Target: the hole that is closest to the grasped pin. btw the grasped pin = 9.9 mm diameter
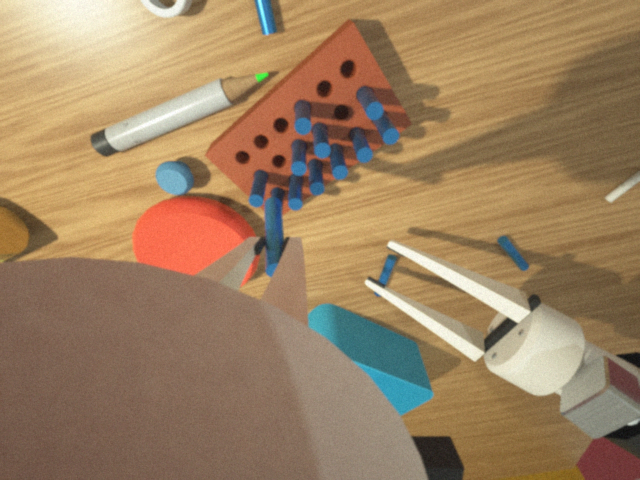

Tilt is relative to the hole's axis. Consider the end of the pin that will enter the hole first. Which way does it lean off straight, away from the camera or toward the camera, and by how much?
Toward the camera, 2°
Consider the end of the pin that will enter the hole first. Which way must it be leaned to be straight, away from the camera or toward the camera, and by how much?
Away from the camera, 2°
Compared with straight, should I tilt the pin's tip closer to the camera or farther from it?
Farther from the camera.
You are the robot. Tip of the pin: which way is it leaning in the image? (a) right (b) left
b
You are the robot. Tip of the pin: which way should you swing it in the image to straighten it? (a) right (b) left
a
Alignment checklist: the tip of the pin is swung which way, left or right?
left
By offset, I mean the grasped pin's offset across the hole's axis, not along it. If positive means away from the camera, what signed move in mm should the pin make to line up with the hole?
+1.2 mm
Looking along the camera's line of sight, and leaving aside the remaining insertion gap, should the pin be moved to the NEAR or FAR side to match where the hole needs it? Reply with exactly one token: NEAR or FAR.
FAR
